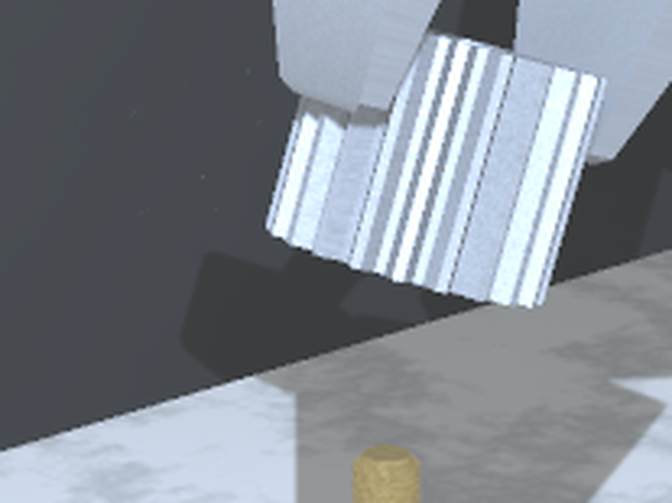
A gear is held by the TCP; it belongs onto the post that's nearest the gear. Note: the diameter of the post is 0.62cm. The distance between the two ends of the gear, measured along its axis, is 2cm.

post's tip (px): x=386, y=453
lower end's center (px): x=403, y=264
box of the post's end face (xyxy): [363, 445, 409, 461]
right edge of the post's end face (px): x=409, y=453
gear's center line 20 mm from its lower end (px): x=465, y=45
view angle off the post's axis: 69°
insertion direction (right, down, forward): [0.02, 0.96, 0.28]
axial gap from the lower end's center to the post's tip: 17 mm
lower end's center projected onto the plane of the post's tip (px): x=402, y=449
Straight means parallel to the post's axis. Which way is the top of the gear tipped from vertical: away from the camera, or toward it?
away
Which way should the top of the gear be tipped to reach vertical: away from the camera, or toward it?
toward
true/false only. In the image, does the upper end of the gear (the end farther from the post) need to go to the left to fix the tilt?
true
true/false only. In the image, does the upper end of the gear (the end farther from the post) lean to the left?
false
